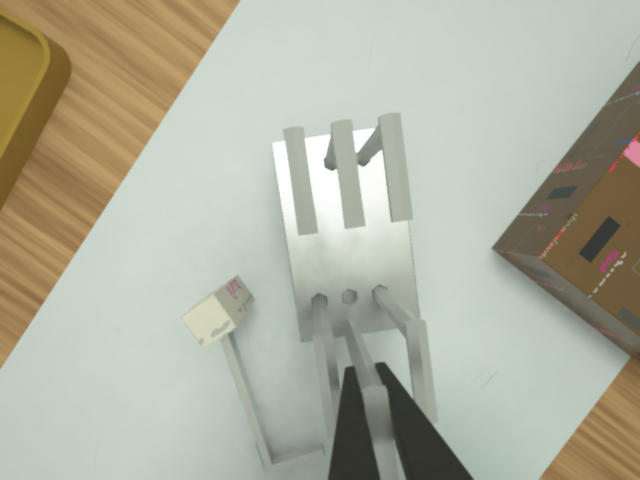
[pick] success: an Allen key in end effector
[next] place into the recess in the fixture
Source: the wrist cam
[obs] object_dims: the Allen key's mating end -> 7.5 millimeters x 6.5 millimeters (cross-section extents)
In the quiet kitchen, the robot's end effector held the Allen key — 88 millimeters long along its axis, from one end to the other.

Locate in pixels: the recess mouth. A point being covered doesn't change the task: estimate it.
(349, 297)

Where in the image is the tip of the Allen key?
(349, 326)

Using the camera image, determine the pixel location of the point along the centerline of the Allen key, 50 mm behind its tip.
(361, 362)

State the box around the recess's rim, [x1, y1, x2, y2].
[342, 289, 357, 305]

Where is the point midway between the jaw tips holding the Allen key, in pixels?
(365, 373)

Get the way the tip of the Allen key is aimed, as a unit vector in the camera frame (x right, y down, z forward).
[-0.01, -0.08, 1.00]

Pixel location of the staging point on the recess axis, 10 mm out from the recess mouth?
(351, 301)

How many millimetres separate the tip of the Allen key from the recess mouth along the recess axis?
Can't tell exactly when looking along the axis: about 12 to 35 mm. A side view would settle it.

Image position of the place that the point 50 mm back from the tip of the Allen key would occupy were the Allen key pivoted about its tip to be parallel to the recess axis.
(361, 362)

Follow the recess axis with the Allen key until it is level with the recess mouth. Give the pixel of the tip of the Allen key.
(346, 318)

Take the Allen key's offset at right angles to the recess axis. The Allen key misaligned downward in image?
Yes

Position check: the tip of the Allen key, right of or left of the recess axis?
Left

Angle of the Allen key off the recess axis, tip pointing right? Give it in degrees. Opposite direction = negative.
0
